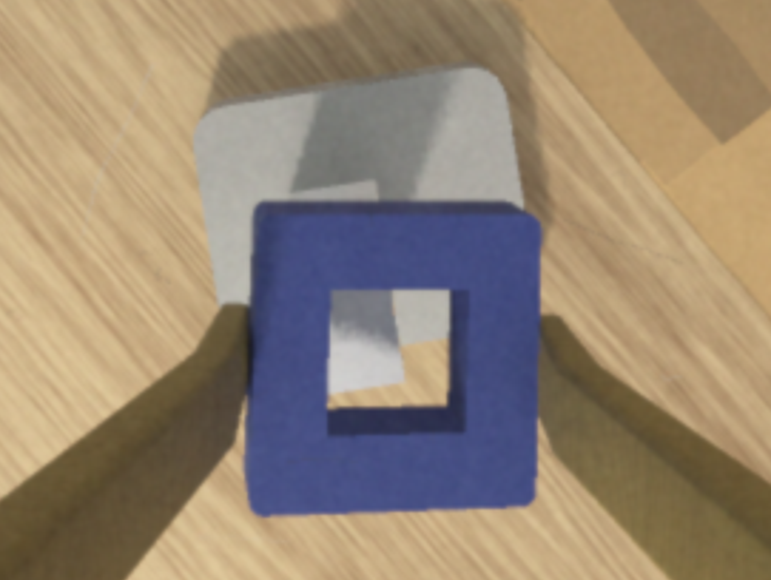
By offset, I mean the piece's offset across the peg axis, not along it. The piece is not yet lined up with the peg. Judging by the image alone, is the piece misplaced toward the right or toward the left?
Toward the right
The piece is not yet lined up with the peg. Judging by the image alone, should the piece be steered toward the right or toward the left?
Toward the left
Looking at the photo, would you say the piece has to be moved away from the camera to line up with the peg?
Yes
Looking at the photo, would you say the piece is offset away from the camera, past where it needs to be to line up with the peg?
No
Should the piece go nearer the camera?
No
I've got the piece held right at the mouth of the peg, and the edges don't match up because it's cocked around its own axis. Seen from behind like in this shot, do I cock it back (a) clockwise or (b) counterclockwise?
b
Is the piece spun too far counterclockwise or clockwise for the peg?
Clockwise
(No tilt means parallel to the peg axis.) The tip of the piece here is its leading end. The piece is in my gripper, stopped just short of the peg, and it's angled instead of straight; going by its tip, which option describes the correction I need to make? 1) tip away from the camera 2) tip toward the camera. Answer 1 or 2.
2
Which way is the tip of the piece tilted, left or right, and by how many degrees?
Left, 9 degrees
